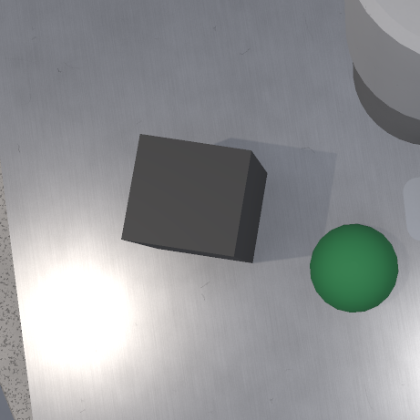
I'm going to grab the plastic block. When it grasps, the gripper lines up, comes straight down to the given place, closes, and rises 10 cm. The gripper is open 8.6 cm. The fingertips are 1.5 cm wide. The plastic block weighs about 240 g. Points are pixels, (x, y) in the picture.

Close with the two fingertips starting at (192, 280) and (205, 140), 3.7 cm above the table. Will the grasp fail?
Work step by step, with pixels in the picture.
Way in: clear.
The fingers overlap it by 3.0 cm from their tips.
Width at the pads: 6.1 cm
Once gripped, the pads press on it head-on.
Weight: about 240 g
Center of mass: (200, 203), 0.2 cm horizontally from the middle of where it's gripped
The pads can hold that.
Answer: No.
